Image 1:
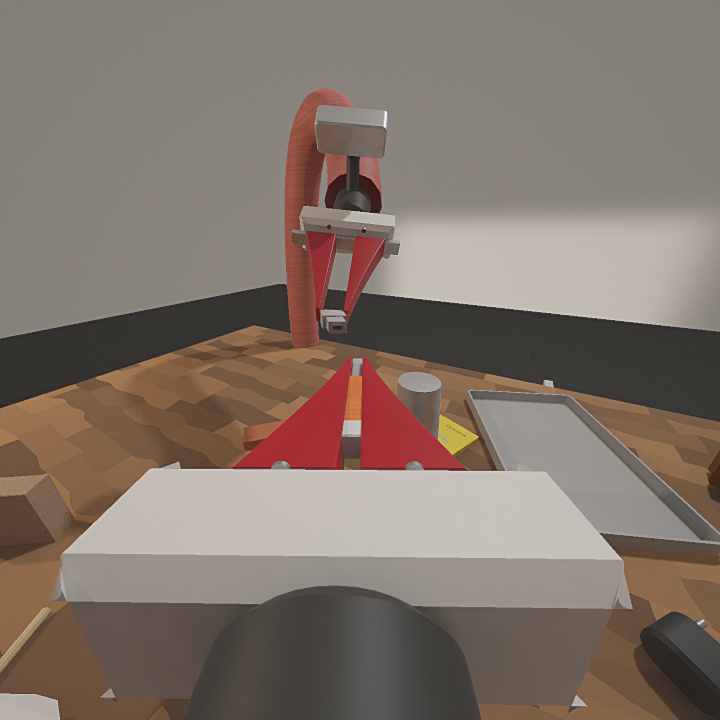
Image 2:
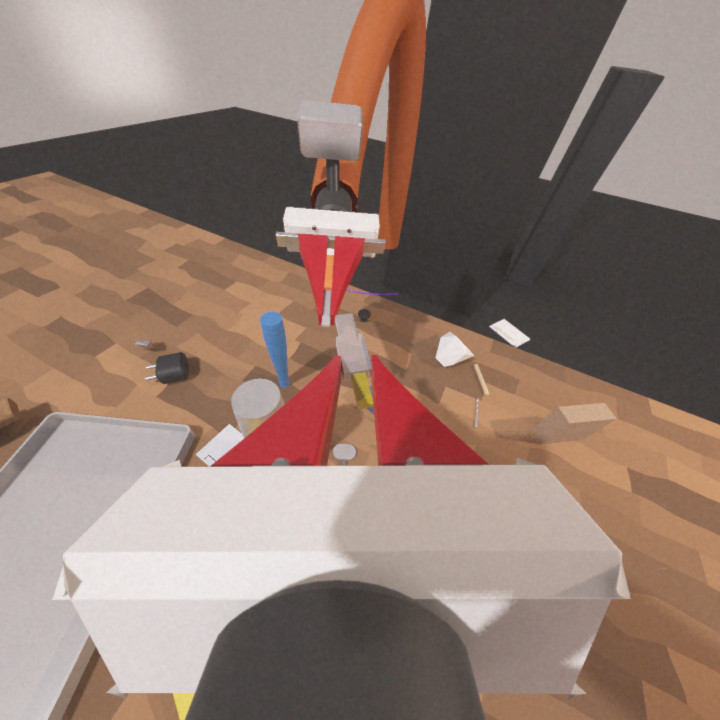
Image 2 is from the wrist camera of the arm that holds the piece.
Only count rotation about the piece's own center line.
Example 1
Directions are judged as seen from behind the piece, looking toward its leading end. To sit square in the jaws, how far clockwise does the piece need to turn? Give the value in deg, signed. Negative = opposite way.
-5
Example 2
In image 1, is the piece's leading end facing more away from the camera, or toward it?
toward
